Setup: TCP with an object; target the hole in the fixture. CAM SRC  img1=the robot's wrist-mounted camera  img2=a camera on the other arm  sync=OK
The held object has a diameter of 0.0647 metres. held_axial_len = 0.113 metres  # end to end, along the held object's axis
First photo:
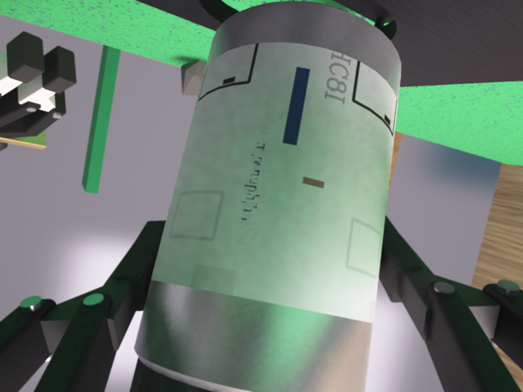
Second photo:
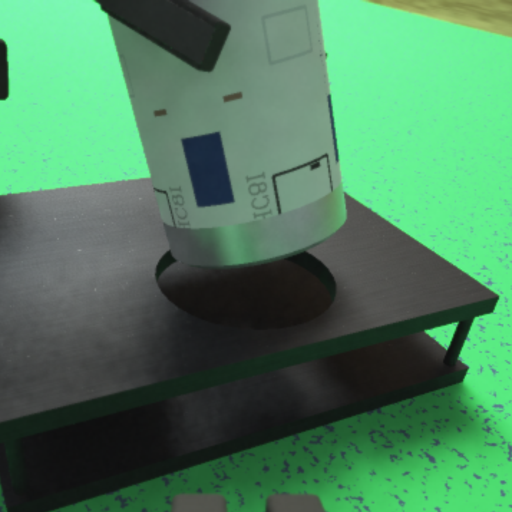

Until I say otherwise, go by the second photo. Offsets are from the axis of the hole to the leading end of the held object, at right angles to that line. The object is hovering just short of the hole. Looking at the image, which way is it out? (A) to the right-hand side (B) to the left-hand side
A
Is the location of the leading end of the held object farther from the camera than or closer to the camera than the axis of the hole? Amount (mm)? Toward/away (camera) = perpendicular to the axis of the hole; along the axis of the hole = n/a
Farther, 5.5 mm
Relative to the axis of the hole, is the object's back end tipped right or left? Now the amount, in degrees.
Left, 18°
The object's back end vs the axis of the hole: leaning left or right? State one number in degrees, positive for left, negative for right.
18
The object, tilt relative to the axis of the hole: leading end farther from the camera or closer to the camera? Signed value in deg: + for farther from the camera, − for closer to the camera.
-8
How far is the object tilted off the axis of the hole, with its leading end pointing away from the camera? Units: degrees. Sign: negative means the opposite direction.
-8
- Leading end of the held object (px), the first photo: x=303, y=65
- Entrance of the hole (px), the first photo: x=295, y=20
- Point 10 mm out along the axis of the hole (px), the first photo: x=289, y=49
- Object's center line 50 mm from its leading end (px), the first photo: x=278, y=202
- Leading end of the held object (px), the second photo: x=257, y=235
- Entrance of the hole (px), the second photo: x=245, y=275
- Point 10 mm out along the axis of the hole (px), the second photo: x=248, y=252
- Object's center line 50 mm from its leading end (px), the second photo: x=228, y=93
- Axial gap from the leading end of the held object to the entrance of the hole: 14.4 mm
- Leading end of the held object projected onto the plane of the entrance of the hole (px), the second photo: x=252, y=269
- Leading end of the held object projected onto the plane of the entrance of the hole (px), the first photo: x=312, y=23
